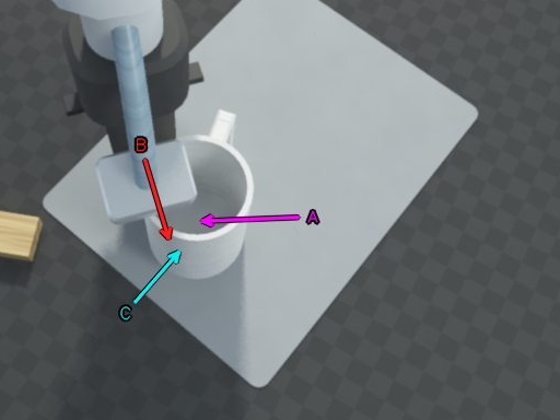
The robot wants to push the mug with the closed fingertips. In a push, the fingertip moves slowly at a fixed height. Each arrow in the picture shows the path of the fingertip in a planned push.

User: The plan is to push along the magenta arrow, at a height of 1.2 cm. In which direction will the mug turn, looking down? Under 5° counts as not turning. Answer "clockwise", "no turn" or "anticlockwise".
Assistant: no turn
